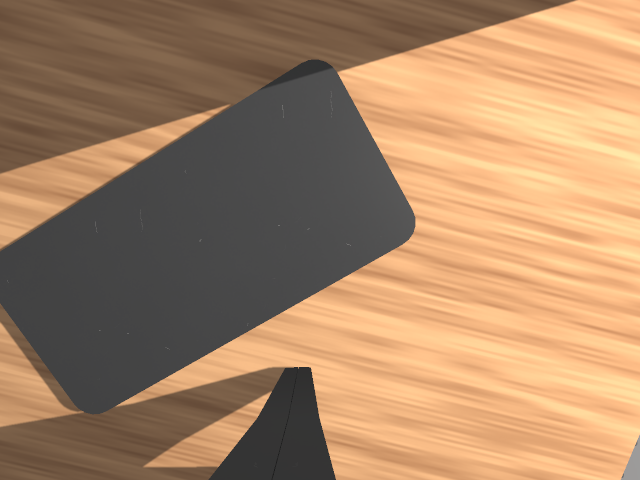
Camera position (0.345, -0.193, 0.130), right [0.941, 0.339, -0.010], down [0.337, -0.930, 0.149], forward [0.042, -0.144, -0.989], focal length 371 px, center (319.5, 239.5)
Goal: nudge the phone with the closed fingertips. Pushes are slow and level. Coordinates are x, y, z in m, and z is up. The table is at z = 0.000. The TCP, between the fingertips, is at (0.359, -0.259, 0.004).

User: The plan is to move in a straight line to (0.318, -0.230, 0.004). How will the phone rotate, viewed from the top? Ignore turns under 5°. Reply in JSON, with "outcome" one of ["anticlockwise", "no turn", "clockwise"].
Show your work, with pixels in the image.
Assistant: The push goes from (298, 371) to (213, 260).
In the image, it goes mostly up.
The center of mass is at (200, 248).
The push's line passes through the center of mass.
Pushing up, through the center of mass, slides it with almost no turn.
Answer: {"outcome": "no turn"}

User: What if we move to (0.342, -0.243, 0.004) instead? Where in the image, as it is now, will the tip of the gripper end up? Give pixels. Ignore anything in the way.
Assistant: (266, 316)
